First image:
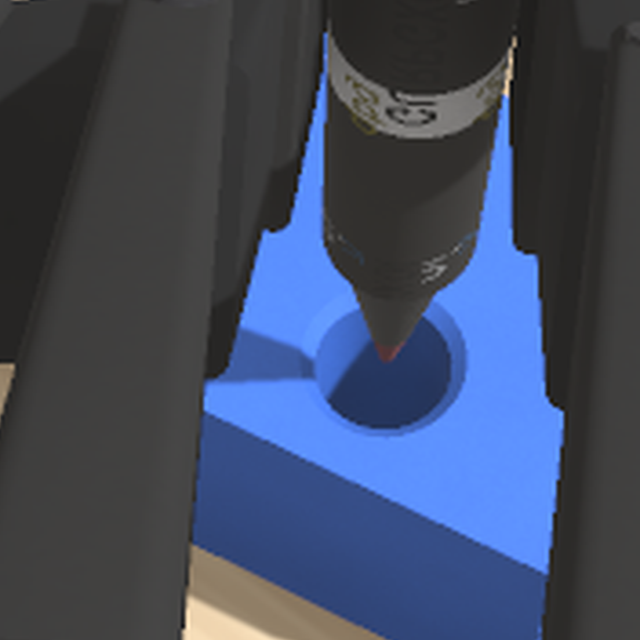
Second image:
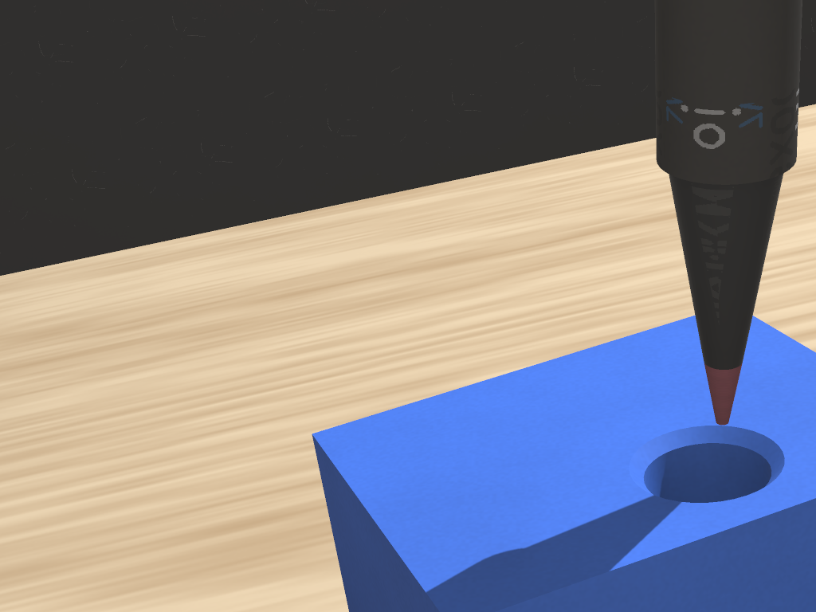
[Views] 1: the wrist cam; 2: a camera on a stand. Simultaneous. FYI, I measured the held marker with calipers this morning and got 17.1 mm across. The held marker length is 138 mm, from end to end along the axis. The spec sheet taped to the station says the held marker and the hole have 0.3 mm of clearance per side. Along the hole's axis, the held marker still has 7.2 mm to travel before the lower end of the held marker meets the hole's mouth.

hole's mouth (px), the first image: (384, 358)
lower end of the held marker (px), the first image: (387, 356)
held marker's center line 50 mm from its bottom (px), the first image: (404, 181)
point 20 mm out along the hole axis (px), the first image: (391, 282)
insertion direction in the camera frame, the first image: [-0.09, 0.63, 0.77]
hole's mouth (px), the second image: (705, 462)
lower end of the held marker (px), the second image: (722, 421)
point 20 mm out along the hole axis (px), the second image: (693, 332)
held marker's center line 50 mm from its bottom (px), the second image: (727, 69)
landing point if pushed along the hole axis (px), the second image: (726, 467)
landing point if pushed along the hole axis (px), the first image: (384, 382)

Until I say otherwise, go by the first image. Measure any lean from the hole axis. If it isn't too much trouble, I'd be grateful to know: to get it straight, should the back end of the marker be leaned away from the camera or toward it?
Away

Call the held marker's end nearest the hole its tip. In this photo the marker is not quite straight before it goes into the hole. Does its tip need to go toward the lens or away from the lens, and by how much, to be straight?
Toward the lens, 6°

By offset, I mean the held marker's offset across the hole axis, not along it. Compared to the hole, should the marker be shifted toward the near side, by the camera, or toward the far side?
Toward the far side, 3 mm.

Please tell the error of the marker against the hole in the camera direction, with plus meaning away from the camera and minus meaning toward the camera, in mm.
-3 mm
